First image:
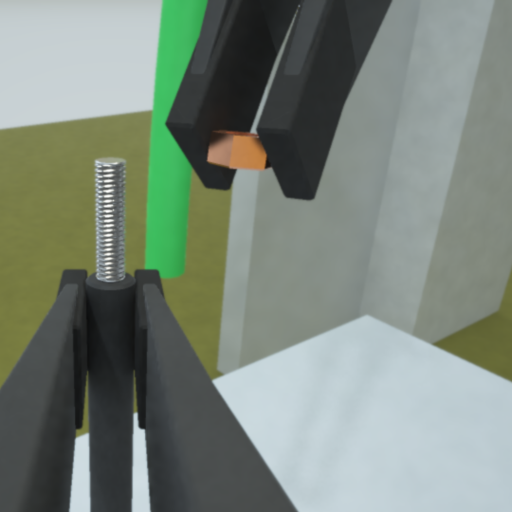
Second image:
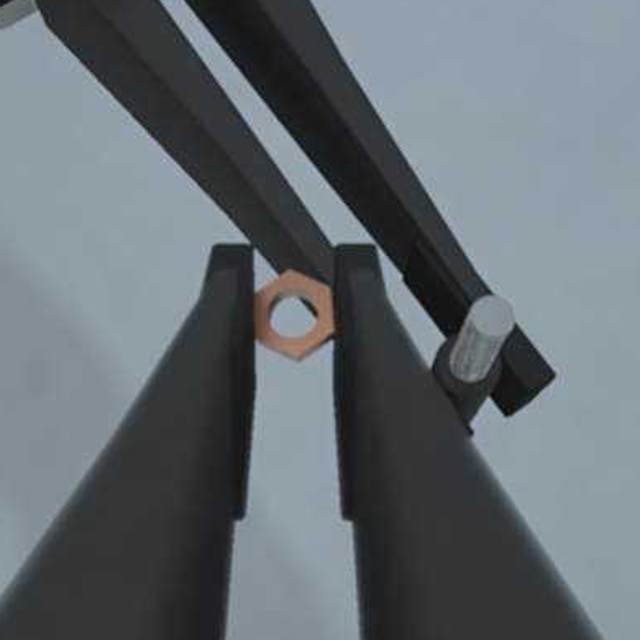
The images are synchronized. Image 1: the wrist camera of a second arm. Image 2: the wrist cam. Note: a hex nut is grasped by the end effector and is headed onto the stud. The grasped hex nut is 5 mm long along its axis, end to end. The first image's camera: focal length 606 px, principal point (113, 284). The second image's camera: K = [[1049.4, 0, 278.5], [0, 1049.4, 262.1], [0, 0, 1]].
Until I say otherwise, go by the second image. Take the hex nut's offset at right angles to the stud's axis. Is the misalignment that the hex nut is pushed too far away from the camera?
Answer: No
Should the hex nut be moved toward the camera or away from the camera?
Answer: away from the camera
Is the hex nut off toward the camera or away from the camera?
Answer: toward the camera
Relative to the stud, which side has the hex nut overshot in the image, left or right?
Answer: Left
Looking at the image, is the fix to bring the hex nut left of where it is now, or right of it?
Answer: The fix is to bring it right.
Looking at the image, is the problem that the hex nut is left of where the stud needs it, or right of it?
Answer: It's left of it.
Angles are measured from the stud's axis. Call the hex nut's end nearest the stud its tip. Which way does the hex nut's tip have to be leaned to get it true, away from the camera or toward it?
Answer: Toward
